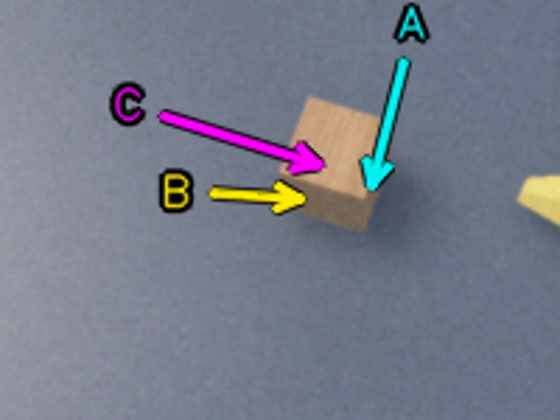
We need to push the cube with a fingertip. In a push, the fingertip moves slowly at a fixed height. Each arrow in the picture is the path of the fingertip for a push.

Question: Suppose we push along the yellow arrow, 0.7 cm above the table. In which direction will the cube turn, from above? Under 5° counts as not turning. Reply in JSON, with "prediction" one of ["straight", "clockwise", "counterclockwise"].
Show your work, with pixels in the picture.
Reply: The push goes from (213, 193) to (299, 198).
In the picture, it goes mostly right.
The center of mass is at (336, 165). Projected to the push's height, it's at (336, 174).
The push's line passes below the center of mass.
Pushing right, below the center of mass, turns it counterclockwise.
Answer: {"prediction": "counterclockwise"}
